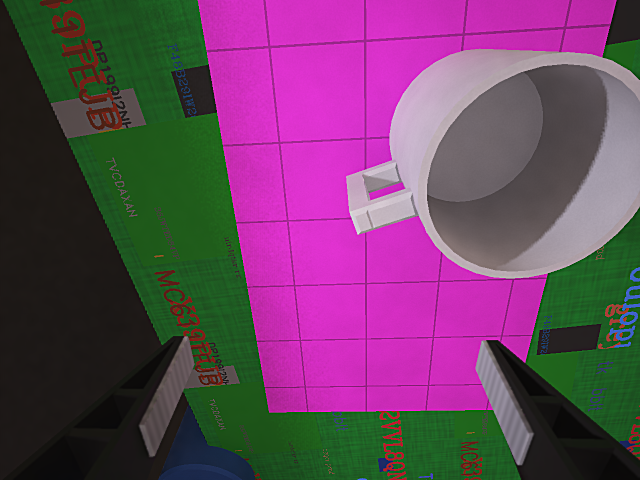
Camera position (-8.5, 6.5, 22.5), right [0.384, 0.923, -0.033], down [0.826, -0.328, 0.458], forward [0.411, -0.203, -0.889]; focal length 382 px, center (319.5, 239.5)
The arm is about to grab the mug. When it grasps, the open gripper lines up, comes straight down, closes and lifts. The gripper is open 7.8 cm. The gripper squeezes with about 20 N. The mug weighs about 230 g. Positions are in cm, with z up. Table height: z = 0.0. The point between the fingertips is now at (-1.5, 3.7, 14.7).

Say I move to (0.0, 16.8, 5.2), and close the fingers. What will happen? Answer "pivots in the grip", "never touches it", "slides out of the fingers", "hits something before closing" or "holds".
holds

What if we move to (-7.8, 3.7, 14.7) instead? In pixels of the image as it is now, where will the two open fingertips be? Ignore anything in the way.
(36, 139) and (412, 137)

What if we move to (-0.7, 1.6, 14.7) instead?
(144, 389) and (409, 394)
